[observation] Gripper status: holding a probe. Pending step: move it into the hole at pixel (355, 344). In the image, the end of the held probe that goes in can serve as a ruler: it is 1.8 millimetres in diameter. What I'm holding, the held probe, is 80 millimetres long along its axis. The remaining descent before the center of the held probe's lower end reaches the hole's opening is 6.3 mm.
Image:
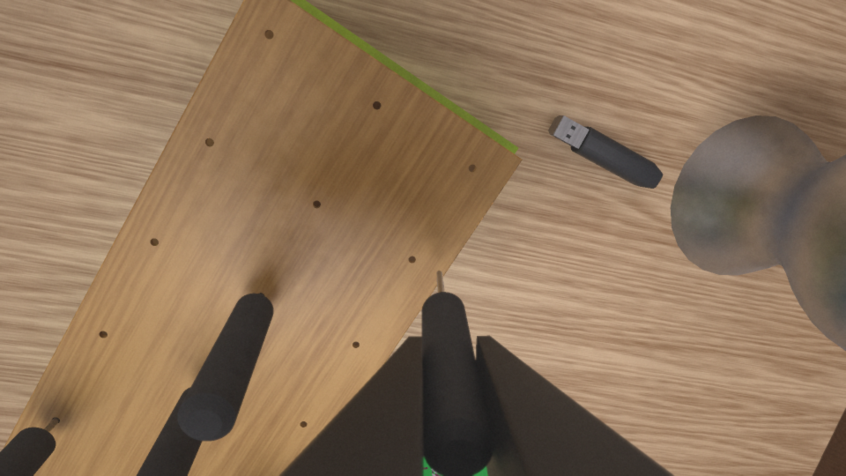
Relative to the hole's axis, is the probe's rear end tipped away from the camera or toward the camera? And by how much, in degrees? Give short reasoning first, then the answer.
If it were straight, the probe would be seen about 22° from end-on
It's seen about 20° from end-on
Its rear end leans 22 - 20 = 2° toward the camera, so its tip points away from the camera
So: Toward, 2°
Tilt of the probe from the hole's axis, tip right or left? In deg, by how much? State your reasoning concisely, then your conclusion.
Tip at (438, 270)
50 mm back along its center line: (448, 355)
If it were straight, that would be at (479, 355)
The difference has a component of 30.6 px left
At about 4.99 px/mm, that's 30.6 / 4.99 = 6.1 mm
Its rear end leans asin(6.1 / 50) = 7° that way, so its tip points right
So: Right, 7°
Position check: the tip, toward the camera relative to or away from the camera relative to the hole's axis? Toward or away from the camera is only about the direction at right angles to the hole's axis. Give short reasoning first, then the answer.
Tip at (438, 270), hole at (355, 344)
Gap along the axis ≈ 6.3 mm
Pushed straight in, it lands at (435, 263)
Its miss has a component of 63.3 px toward the camera
Scale that way ≈ 2.98 px/mm
Offset = 63.3 / 2.98 = 21.2 mm
So: Toward
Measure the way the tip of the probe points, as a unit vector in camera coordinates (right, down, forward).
[-0.01, -0.27, 0.96]
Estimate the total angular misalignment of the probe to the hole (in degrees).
7°
